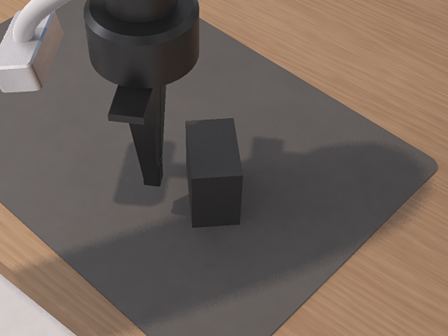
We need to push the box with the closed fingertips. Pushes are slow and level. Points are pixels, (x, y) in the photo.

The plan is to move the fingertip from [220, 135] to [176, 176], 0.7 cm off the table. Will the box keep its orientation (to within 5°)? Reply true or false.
false
